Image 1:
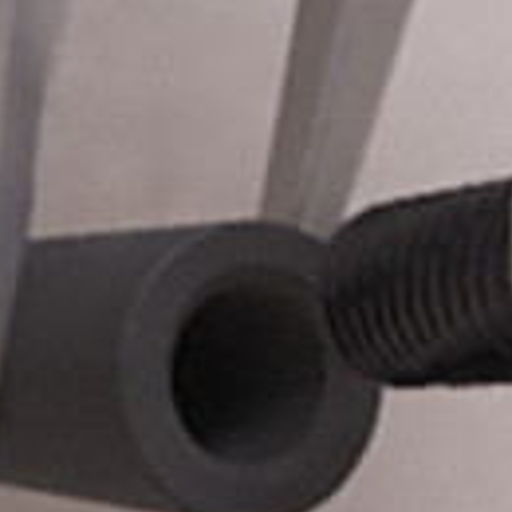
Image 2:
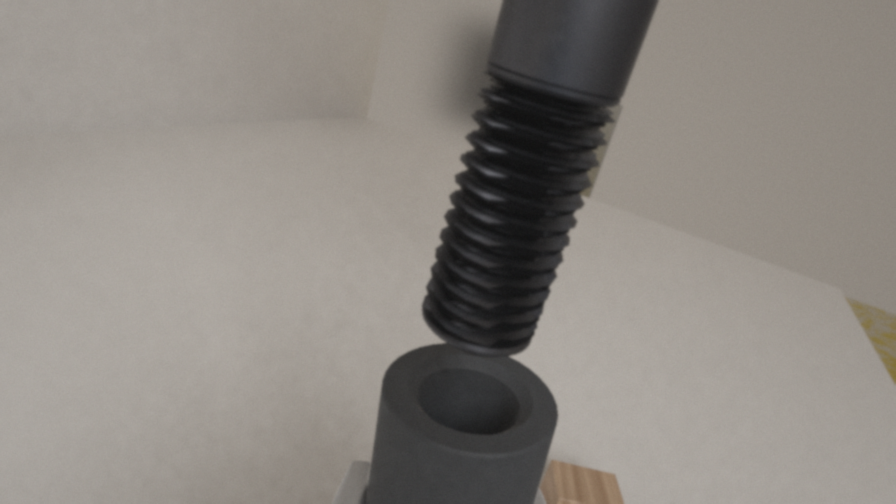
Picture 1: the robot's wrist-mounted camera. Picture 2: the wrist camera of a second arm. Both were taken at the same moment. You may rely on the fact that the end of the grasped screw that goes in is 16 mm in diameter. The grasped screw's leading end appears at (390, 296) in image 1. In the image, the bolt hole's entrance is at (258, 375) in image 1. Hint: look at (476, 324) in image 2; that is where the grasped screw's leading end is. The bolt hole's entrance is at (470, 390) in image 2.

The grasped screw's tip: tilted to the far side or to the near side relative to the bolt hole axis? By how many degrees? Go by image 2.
1° to the far side
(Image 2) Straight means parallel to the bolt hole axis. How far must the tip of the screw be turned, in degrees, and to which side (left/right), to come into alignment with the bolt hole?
5 degrees, right
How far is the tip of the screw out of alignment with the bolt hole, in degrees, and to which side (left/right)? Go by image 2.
5 degrees, left
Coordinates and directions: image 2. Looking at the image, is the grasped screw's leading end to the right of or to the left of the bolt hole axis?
left
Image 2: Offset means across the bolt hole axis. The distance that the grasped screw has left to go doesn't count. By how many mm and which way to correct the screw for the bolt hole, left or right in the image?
1 mm right
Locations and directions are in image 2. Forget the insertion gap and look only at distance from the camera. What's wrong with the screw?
Too close to the camera.
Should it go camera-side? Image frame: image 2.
No.
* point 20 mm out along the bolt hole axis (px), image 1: (384, 381)
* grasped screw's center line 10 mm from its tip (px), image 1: (454, 288)
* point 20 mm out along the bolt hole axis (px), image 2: (494, 278)
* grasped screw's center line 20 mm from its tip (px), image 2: (519, 187)
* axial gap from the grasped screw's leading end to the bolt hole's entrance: 16 mm
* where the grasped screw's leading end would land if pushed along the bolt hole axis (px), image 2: (456, 419)
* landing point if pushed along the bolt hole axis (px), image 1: (288, 298)
